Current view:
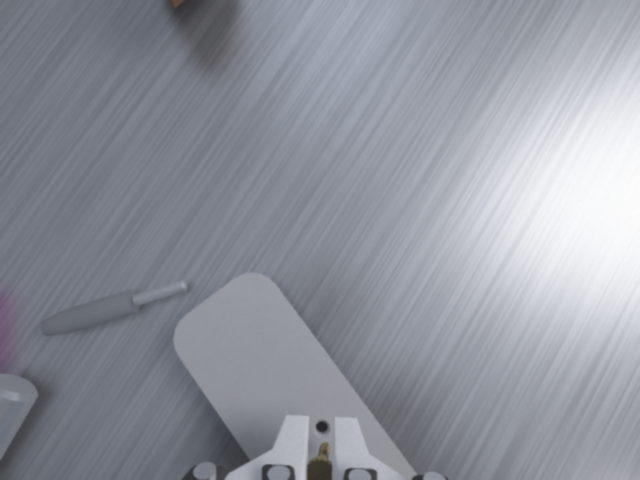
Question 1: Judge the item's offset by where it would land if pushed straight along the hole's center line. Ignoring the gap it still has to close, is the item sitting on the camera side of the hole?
No
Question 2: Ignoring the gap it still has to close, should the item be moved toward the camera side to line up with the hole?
Yes
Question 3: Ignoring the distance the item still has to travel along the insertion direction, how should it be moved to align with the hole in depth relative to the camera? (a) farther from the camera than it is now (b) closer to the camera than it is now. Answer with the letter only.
b
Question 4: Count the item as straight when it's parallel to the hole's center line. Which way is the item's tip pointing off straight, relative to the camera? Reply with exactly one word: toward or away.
toward
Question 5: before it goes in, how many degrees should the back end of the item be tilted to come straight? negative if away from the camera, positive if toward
+2.5°
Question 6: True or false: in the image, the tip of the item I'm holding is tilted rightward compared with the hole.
True
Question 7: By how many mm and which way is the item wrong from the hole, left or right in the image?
1 mm right
